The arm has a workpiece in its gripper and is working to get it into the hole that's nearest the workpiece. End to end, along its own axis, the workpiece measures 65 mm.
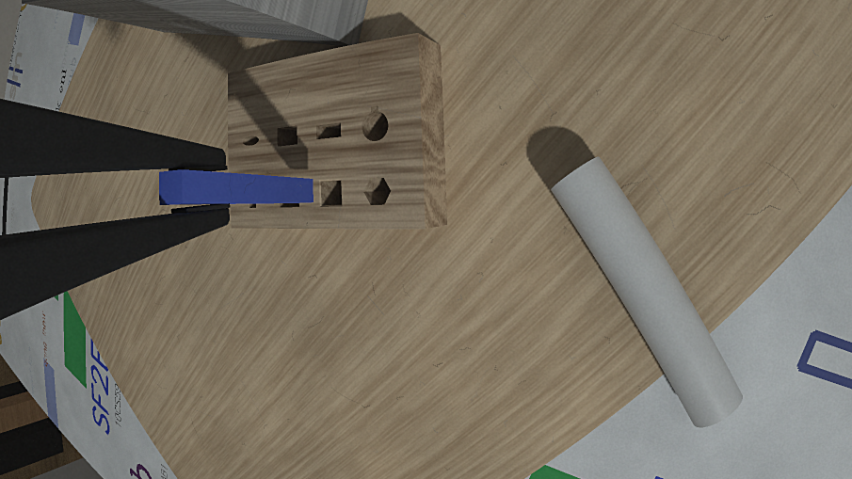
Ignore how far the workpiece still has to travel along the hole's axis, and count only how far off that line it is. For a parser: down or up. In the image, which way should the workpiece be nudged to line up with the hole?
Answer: down

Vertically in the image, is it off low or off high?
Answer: High

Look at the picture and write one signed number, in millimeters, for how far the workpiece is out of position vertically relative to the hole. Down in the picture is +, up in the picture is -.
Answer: -1.1 mm

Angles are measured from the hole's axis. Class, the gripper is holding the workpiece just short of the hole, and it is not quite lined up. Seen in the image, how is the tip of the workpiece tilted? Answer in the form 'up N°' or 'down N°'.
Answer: down 2°

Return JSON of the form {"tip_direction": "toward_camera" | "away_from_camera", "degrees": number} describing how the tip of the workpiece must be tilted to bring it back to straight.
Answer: {"tip_direction": "toward_camera", "degrees": 8}

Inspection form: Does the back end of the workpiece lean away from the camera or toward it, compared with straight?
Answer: The back end leans 8° toward the camera.
